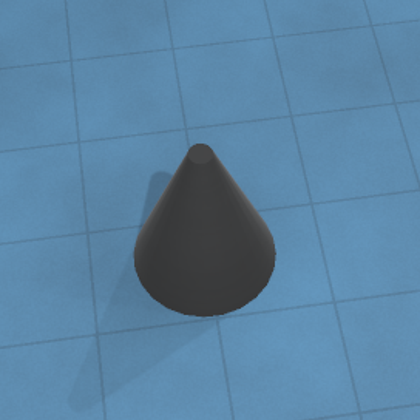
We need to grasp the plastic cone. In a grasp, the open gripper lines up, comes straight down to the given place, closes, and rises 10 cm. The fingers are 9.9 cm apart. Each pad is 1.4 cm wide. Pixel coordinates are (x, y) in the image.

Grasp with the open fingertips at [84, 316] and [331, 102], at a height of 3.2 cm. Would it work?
Yes
